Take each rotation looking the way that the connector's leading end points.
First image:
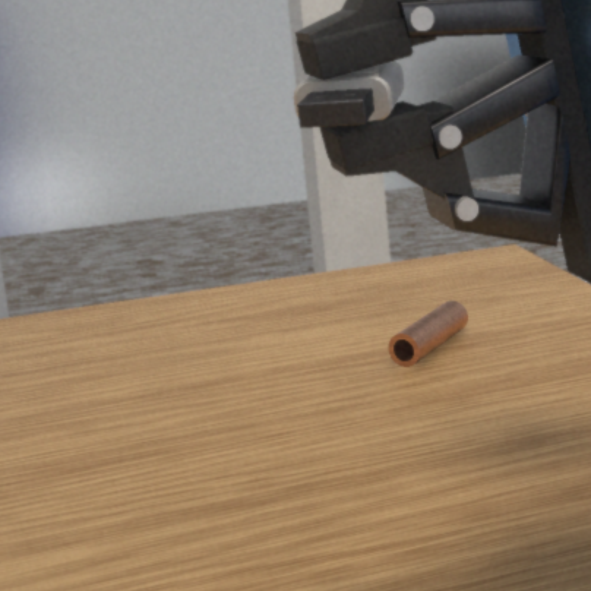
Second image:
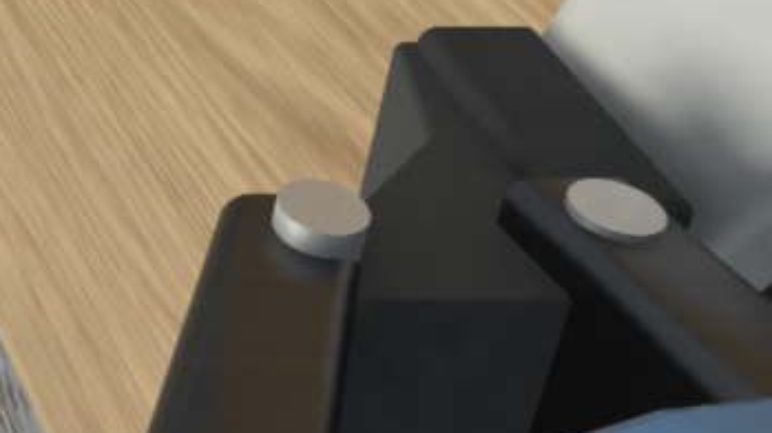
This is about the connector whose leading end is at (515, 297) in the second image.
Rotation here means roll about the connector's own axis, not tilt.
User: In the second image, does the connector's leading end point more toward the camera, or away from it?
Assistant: Away
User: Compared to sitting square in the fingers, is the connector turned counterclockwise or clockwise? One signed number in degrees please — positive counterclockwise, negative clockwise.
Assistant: 9
